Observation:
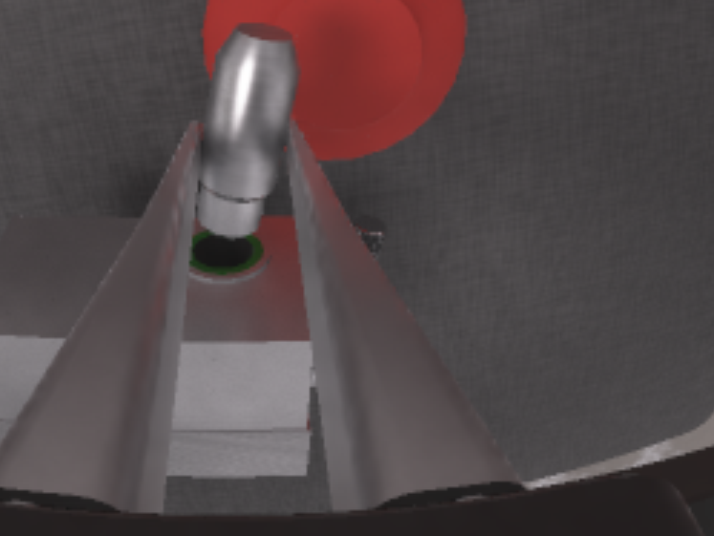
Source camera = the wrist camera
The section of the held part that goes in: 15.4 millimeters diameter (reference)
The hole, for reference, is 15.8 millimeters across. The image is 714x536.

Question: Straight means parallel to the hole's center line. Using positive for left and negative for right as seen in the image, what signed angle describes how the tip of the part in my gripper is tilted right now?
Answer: 10.6°
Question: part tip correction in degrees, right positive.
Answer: 10.6
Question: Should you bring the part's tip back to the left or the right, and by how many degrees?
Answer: The right, 10.6°
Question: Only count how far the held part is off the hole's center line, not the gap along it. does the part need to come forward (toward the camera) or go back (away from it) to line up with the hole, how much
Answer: back, 4.8 mm
